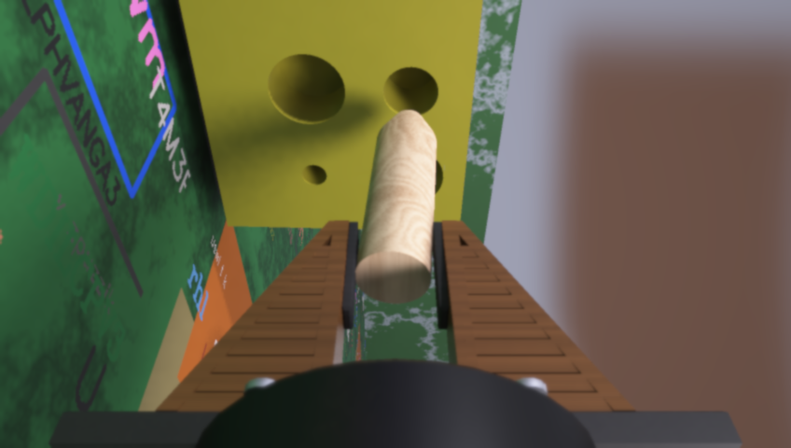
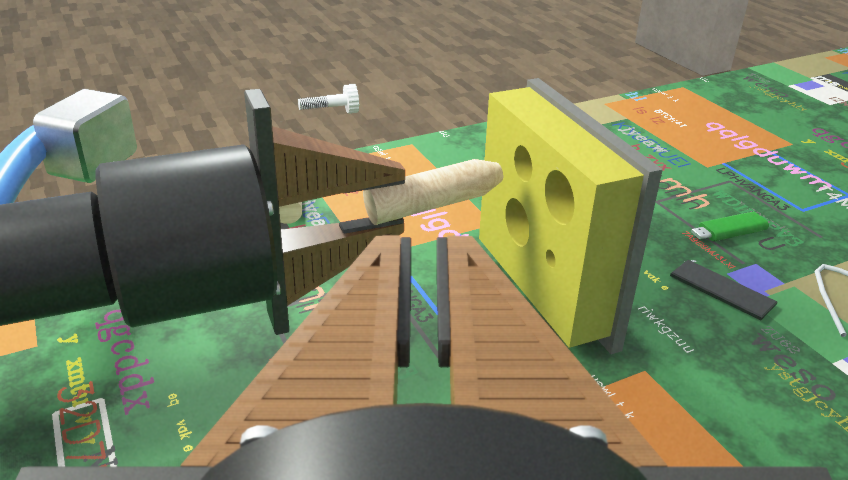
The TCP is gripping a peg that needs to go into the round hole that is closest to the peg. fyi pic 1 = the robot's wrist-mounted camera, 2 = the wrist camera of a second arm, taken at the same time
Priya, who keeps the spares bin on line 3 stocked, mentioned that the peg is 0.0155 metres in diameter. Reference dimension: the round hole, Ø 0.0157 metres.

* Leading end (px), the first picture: [408, 123]
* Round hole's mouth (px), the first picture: [410, 92]
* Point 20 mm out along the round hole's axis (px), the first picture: [410, 130]
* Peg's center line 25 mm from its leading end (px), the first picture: [402, 180]
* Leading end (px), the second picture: [498, 172]
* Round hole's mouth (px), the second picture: [523, 163]
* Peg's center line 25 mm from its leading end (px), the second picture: [444, 186]
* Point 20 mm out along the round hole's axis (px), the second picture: [480, 171]
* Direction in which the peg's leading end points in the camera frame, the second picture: [0.91, -0.26, 0.32]
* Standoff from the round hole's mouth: 1.28 cm
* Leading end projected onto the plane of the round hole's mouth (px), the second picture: [525, 167]
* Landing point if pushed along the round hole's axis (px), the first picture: [408, 99]
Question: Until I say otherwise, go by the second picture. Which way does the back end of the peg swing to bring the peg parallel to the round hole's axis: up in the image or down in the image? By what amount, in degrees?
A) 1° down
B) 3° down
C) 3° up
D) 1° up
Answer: C
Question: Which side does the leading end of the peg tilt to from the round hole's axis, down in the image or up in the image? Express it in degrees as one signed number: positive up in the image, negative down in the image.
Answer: 3
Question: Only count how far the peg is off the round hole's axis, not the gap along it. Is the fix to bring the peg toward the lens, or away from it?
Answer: Away from the lens, 1.7 mm.
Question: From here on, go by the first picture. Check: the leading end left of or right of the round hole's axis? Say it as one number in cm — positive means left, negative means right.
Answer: 0.05
